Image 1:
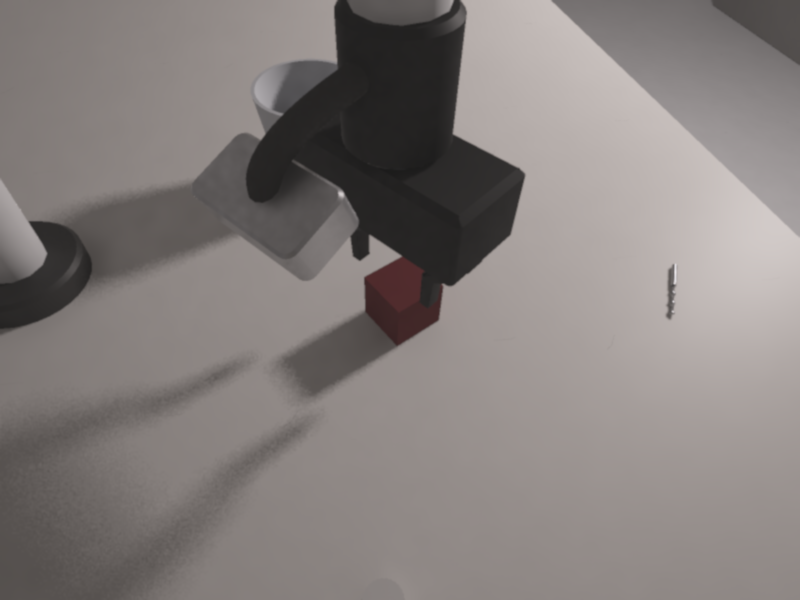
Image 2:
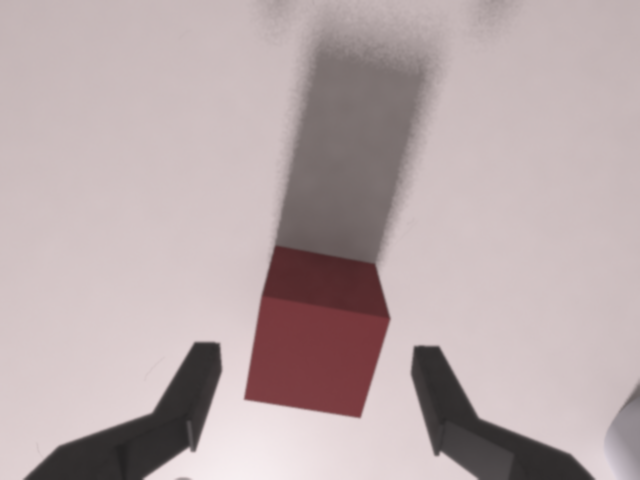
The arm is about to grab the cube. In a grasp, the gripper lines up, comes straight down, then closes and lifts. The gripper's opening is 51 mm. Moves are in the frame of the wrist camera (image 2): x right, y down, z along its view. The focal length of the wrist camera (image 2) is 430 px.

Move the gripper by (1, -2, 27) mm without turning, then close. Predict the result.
It's held firmly, and lifts cleanly.
